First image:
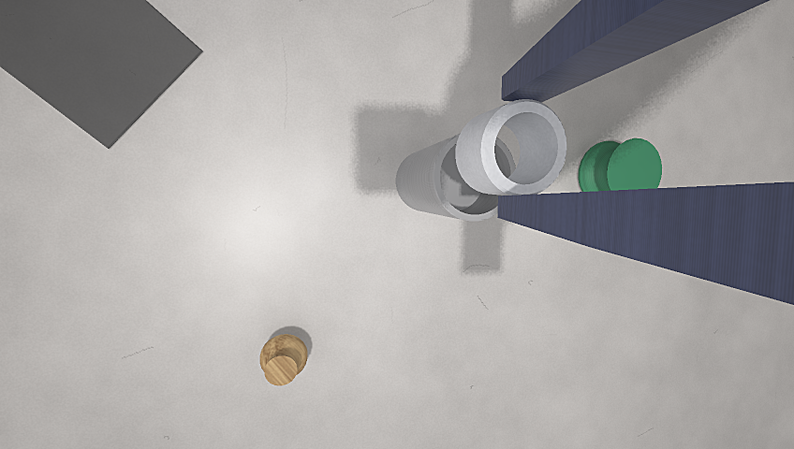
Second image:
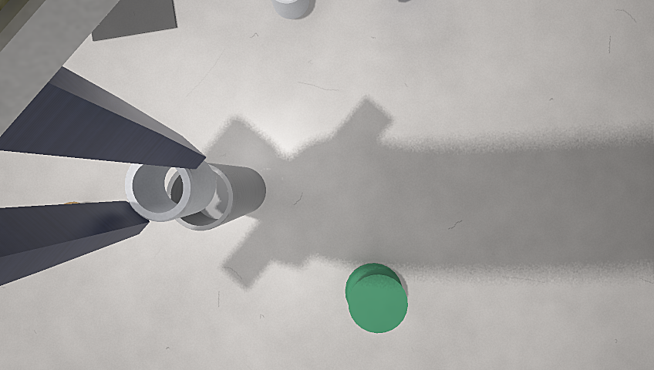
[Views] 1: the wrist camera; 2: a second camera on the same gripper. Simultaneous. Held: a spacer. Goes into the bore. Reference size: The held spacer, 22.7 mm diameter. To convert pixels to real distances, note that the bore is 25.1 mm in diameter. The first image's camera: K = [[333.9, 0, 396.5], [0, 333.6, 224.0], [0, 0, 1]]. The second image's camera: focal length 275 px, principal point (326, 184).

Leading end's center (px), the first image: (493, 153)
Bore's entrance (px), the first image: (476, 176)
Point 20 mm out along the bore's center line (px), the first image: (509, 173)
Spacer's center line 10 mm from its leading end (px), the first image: (512, 150)
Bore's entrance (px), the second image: (199, 196)
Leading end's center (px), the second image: (186, 184)
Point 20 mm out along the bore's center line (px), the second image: (172, 200)
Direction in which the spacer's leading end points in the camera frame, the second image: [0.05, -0.06, 1.00]
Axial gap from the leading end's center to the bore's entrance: 14.5 mm
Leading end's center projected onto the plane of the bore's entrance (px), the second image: (204, 183)
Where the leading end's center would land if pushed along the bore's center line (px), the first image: (471, 158)
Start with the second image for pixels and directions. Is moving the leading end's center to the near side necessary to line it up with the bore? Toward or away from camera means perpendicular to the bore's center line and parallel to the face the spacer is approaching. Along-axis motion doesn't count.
No
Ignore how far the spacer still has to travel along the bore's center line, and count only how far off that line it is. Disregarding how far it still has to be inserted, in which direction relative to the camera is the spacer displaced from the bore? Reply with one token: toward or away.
toward
